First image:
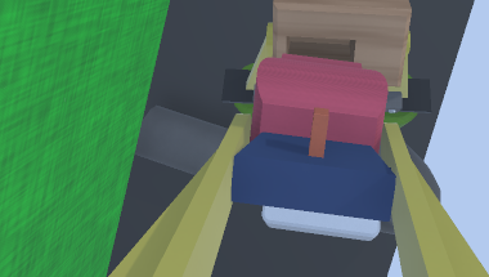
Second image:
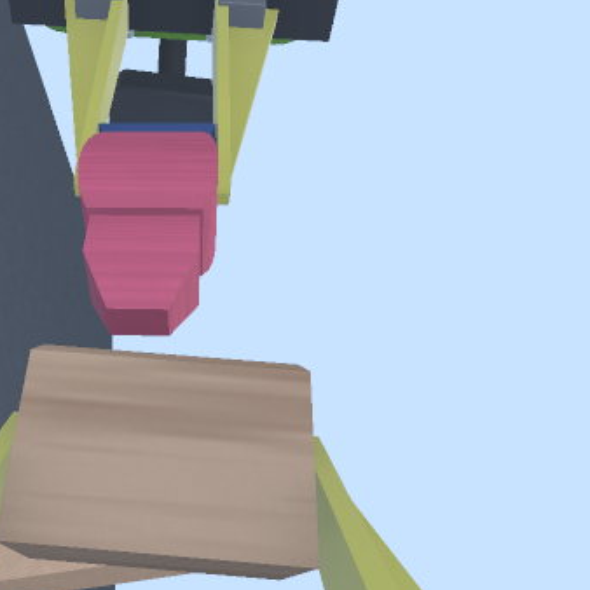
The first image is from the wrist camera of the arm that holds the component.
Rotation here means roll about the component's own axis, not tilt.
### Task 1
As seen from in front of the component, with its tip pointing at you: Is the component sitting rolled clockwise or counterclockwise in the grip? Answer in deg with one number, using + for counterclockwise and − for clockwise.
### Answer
4
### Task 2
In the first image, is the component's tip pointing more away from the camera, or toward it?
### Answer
Away
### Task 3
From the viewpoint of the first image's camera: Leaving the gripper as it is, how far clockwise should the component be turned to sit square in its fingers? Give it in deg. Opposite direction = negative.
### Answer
-4
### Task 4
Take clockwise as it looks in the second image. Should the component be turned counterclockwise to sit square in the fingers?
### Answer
No
